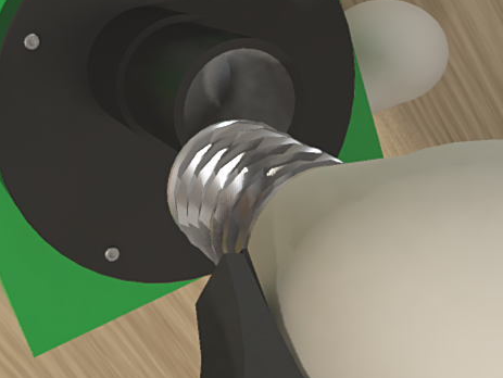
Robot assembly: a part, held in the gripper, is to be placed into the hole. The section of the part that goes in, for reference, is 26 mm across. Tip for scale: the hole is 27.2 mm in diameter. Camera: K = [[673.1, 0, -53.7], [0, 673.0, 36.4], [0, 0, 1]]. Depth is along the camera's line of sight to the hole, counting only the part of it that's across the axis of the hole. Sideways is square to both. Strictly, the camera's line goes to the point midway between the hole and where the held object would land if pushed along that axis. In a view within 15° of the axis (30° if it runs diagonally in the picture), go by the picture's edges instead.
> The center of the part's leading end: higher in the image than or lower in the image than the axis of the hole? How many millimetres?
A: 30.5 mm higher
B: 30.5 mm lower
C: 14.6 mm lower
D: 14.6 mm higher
C
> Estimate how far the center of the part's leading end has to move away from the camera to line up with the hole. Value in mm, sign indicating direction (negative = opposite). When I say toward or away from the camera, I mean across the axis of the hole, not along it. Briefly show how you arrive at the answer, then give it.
Leading end at (228, 182), hole at (240, 107)
Gap along the axis ≈ 25.6 mm
Pushed straight in, it lands at (163, 141)
Its miss has a component of 50.3 px nearer to the camera
Scale that way ≈ 3.99 px/mm
Offset = 50.3 / 3.99 = 12.6 mm
Final answer: 12.6
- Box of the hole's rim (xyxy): [184, 48, 294, 165]
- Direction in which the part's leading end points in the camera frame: [-0.16, -0.17, 0.97]
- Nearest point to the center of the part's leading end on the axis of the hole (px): (318, 142)
